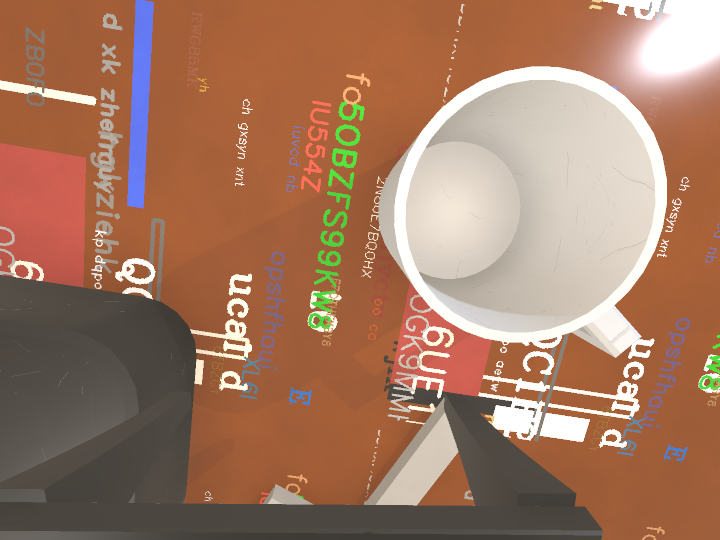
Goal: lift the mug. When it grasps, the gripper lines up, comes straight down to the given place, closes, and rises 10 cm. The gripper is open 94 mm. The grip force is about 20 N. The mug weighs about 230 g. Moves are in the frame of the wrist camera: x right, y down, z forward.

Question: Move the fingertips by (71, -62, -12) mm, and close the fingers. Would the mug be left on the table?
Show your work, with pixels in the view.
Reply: Open fingertips: (385, 227) and (665, 230)
Their height above the table: 82 mm
Way in: clear.
The fingers overlap it by 9 mm from their tips.
Width at the pads: 82 mm
Once gripped, the pads press on it head-on.
Weight: about 230 g
Center of mass: (481, 222), 3 mm horizontally from the middle of where it's gripped
The pads can hold that.
Answer: No
